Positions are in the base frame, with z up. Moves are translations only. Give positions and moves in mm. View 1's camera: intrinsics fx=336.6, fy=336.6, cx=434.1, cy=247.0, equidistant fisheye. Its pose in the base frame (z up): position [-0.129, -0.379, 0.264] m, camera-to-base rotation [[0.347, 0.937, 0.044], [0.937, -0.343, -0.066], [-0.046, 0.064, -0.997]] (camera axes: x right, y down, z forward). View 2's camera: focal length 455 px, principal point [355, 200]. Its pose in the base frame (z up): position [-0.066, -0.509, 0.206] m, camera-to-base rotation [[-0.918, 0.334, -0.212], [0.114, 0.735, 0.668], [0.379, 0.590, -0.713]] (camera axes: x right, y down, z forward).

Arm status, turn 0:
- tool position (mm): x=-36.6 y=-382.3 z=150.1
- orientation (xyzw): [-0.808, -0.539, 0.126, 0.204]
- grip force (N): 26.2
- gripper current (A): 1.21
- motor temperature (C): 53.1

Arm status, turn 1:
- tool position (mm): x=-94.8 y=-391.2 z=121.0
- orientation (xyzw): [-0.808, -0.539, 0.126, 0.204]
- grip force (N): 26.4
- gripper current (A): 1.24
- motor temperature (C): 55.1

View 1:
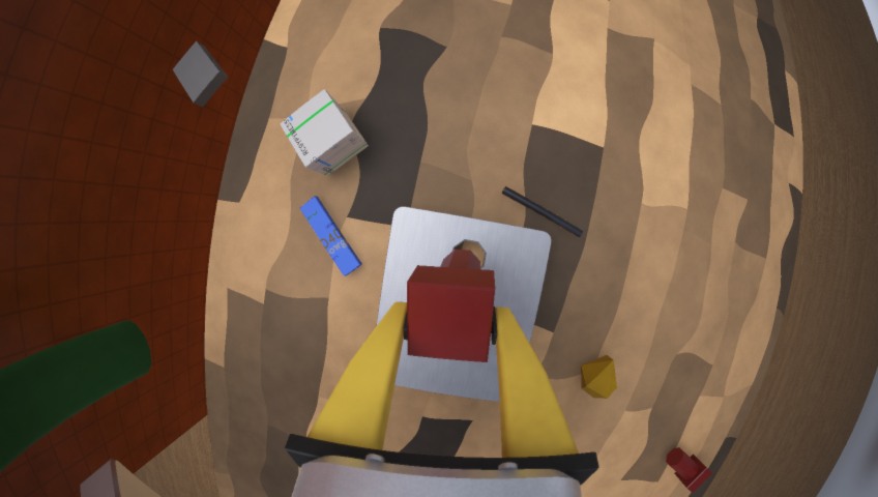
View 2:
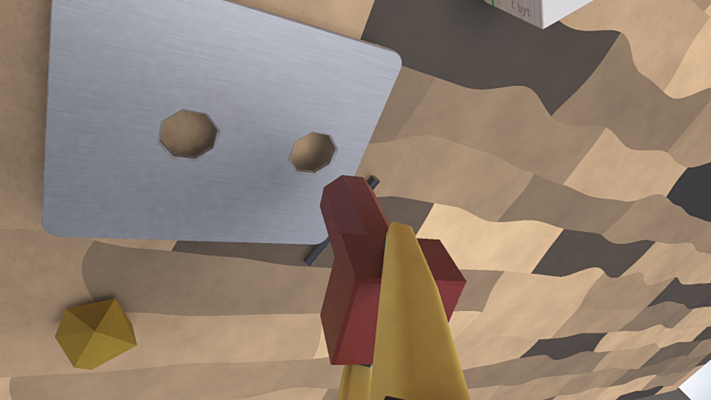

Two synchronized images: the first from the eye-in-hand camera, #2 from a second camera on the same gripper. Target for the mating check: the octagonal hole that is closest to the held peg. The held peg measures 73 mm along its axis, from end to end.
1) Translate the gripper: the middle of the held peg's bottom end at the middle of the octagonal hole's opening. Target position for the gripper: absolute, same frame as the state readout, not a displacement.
x=-94.2 y=-384.3 z=74.0
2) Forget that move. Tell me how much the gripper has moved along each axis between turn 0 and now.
x=-58.2 y=-8.9 z=-29.1
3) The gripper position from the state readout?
x=-94.8 y=-391.2 z=121.0
